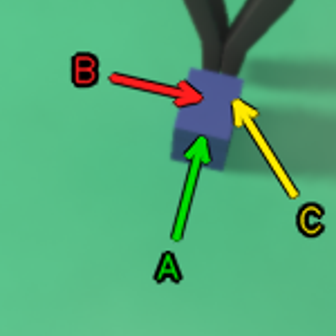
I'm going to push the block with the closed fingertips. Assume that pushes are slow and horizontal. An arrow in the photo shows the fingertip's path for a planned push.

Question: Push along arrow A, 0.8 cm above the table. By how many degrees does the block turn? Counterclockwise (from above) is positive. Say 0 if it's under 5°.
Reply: 0
